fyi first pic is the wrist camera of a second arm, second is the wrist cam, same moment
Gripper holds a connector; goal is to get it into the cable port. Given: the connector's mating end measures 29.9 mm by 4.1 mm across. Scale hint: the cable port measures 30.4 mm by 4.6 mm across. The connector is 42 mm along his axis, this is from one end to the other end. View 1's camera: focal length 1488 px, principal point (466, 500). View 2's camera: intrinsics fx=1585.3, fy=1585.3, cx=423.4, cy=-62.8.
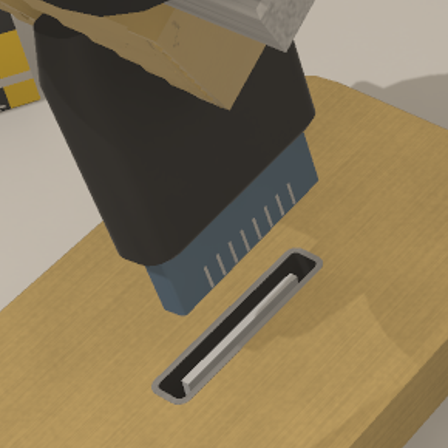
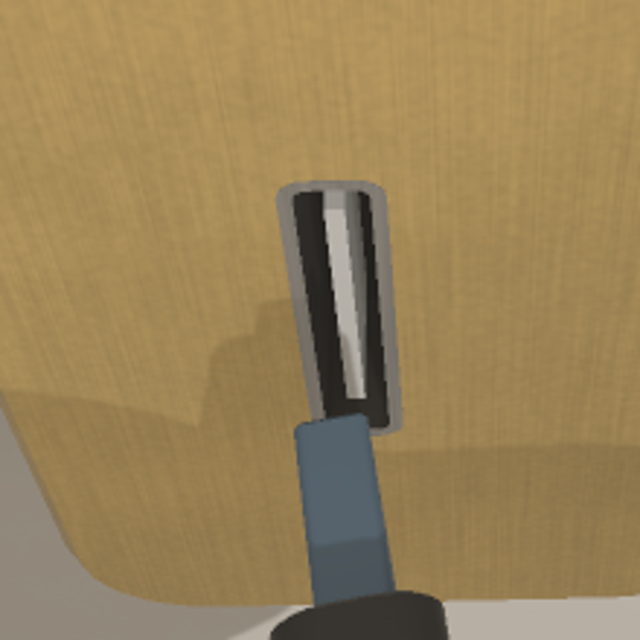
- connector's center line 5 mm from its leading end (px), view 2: (363, 609)
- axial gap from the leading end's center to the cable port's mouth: 0.012 m

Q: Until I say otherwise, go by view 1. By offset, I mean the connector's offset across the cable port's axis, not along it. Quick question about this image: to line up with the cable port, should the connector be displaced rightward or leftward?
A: It should be displaced leftward.

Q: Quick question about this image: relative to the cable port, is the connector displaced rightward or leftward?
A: It's displaced rightward.
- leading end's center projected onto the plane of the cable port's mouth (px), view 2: (355, 356)

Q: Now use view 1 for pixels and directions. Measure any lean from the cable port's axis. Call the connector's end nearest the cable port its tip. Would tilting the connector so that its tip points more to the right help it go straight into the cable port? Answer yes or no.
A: no

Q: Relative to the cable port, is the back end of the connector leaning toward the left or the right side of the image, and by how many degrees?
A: Toward the left side, 6 degrees
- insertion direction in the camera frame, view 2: [-0.01, -0.73, 0.68]
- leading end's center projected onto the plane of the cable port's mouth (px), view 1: (258, 302)

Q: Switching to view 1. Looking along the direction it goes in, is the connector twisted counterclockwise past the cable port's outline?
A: Yes.

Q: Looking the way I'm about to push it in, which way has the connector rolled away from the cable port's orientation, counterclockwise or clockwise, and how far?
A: Counterclockwise, 2°.
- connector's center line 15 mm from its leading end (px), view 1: (210, 154)

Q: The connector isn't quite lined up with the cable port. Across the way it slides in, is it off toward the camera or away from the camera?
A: away

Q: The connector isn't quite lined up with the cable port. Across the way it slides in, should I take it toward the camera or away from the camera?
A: toward
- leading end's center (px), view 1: (244, 243)
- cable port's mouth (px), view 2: (345, 322)
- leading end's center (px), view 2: (352, 528)
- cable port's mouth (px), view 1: (239, 323)

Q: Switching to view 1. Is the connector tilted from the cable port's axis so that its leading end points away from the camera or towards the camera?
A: towards

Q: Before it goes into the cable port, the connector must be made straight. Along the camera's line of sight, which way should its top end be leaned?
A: Toward the camera
